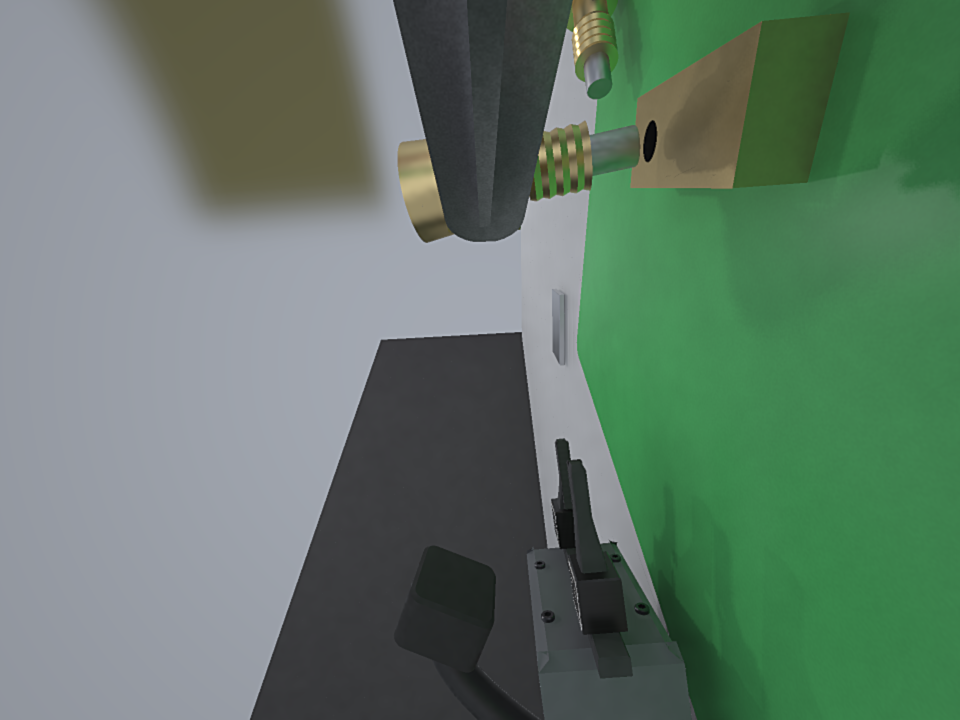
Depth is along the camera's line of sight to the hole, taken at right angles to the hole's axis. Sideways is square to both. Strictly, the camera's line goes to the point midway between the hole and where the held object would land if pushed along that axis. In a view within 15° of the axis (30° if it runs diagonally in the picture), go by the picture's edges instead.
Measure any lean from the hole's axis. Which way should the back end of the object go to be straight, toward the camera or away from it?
Toward the camera, by 4°.

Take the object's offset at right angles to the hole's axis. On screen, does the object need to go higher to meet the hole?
Yes

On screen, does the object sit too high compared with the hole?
No

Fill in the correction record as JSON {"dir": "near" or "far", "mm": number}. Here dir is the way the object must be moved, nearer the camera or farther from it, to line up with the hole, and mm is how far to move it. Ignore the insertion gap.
{"dir": "far", "mm": 10.0}

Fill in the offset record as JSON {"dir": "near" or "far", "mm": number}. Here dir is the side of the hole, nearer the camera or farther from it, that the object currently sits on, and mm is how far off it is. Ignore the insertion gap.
{"dir": "near", "mm": 10.0}

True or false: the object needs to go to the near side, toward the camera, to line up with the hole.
False

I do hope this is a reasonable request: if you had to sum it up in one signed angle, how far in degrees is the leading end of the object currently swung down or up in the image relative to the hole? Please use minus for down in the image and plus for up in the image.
+7°
